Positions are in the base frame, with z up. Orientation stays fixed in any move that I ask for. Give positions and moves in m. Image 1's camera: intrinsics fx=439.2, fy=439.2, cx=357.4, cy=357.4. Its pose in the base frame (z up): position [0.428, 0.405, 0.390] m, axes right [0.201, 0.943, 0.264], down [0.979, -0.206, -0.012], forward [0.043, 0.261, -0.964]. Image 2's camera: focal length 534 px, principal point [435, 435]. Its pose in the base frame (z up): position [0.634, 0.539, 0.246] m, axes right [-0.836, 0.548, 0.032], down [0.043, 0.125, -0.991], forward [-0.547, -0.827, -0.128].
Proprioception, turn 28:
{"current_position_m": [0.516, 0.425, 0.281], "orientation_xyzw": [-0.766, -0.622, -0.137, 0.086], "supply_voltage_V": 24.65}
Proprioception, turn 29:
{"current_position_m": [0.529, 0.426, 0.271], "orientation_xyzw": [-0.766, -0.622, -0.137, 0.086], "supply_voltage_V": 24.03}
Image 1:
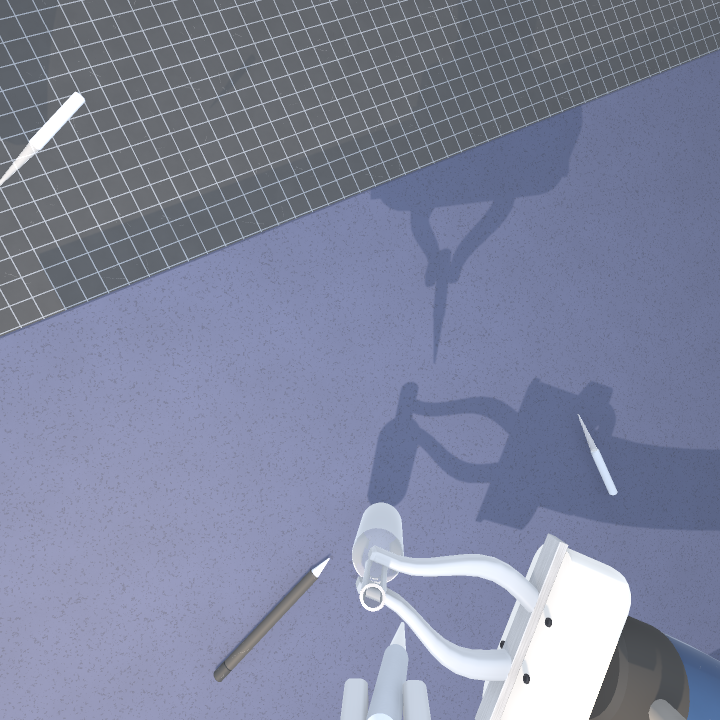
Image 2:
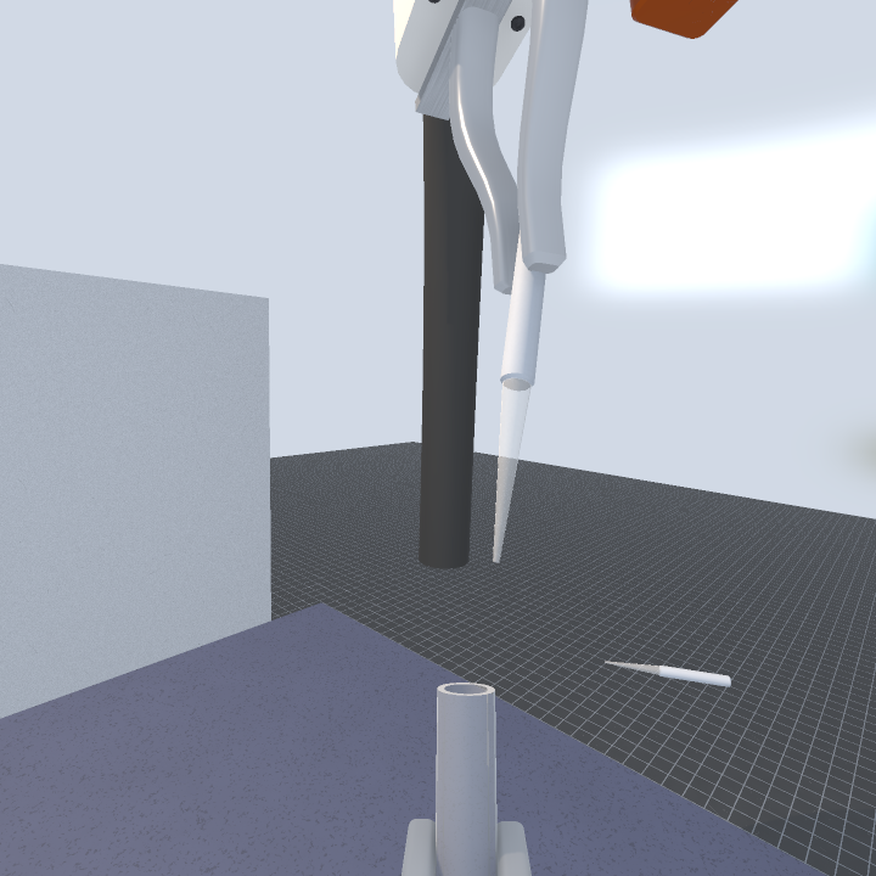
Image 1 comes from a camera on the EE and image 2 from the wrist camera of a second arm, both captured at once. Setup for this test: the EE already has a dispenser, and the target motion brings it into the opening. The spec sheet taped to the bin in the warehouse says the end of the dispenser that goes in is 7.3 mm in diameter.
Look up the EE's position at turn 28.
[0.516, 0.425, 0.281]
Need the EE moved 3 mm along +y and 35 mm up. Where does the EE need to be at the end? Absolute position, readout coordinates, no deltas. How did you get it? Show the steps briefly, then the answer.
Now at [0.529, 0.426, 0.271]
Move by [0.000, 0.003, 0.035]
x: 0.529 + 0.000 = 0.529
y: 0.426 + 0.003 = 0.429
z: 0.271 + 0.035 = 0.306
Final answer: [0.529, 0.429, 0.306]
